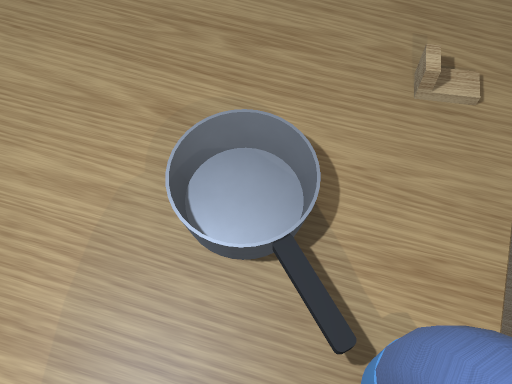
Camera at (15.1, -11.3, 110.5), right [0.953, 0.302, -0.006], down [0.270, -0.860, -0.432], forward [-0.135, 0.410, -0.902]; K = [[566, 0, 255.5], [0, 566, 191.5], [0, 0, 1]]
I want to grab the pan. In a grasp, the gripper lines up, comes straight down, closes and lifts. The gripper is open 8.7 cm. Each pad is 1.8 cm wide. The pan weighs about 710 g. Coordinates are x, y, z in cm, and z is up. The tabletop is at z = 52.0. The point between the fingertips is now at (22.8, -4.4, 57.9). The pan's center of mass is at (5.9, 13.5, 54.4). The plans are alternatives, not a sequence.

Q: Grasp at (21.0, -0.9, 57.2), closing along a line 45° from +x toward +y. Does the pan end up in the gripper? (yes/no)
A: no

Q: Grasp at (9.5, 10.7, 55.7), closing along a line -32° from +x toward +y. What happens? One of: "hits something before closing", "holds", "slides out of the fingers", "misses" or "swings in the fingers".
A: hits something before closing
